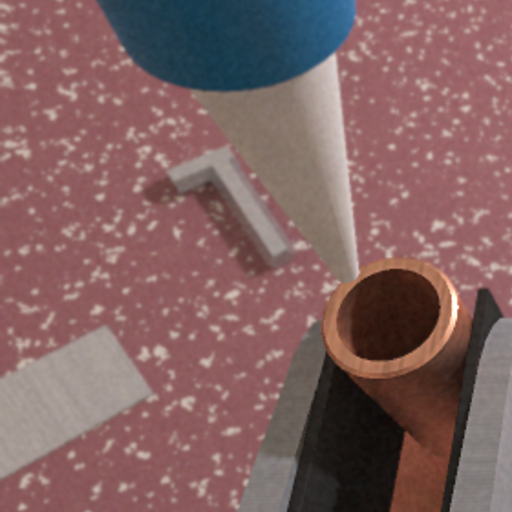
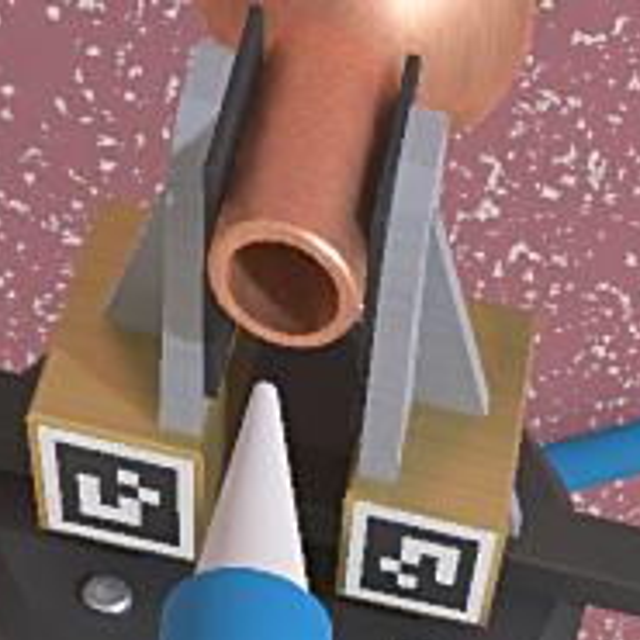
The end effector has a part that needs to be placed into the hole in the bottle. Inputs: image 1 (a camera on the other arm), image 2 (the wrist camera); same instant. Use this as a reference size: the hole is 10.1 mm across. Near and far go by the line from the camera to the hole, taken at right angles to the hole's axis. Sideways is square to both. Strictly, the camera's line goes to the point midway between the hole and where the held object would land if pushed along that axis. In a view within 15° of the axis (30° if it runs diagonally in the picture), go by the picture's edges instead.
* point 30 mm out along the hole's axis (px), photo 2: (221, 534)
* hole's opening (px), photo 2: (283, 289)
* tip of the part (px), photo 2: (265, 392)
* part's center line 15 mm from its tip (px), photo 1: (302, 163)
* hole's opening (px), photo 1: (388, 313)
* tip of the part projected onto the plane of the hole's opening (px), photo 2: (287, 303)
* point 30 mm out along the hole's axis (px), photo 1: (248, 134)
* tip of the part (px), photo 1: (347, 273)
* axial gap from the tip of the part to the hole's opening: 12 mm

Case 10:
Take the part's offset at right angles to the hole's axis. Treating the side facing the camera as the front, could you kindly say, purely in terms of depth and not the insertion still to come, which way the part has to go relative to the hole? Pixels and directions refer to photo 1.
Toward the back

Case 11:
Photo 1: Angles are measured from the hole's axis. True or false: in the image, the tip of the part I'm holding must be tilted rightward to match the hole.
True
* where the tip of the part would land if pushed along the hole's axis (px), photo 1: (390, 327)

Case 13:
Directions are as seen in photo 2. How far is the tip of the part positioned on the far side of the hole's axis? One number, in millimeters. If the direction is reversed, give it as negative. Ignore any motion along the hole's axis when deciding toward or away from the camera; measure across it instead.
1

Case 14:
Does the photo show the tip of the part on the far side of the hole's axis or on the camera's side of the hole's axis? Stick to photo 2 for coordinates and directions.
far side

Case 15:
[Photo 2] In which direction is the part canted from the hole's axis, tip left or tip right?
left

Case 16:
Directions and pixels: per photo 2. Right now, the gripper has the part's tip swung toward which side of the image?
Left
